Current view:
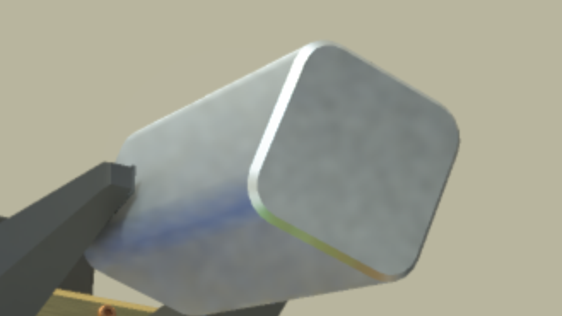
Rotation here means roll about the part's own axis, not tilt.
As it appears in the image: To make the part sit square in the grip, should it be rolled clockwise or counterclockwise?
Counterclockwise

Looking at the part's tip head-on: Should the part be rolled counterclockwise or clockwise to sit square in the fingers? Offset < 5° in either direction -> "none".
Counterclockwise

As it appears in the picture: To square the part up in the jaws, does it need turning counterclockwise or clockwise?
Counterclockwise

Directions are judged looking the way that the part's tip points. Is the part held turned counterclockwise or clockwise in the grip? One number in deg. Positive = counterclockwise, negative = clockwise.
16
